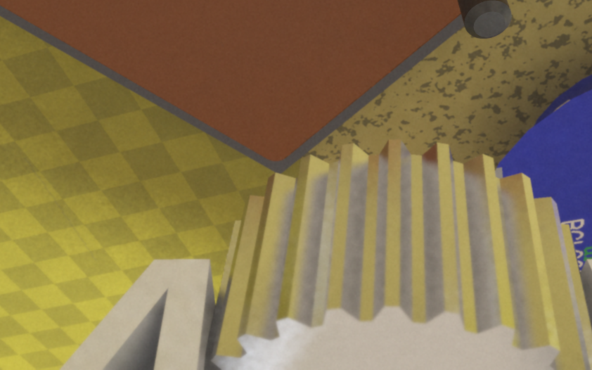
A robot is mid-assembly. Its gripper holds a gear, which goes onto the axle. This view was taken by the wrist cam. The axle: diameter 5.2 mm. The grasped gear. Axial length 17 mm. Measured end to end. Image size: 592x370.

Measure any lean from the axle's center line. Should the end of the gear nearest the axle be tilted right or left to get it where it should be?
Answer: left

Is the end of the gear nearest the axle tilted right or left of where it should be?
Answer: right

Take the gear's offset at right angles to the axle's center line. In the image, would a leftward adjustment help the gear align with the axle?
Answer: No

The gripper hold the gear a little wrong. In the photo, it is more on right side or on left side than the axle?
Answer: Left side

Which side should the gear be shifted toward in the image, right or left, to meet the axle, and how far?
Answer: Right, 14 mm

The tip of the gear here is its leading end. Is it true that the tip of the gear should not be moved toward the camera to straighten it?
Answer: No

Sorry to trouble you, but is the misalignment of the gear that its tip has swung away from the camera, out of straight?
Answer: Yes

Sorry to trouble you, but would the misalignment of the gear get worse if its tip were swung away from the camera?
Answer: Yes

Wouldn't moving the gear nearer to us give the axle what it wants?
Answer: Yes

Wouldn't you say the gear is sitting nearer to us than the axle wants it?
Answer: No

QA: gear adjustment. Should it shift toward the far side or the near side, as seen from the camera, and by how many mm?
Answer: Near side, 5 mm
